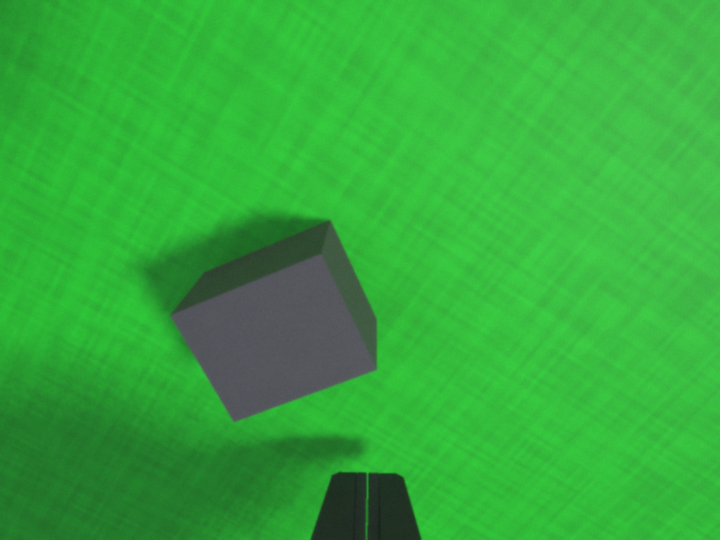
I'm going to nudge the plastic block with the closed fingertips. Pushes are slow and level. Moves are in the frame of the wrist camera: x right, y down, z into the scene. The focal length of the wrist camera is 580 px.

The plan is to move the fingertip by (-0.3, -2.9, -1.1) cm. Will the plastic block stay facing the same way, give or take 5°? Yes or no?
No
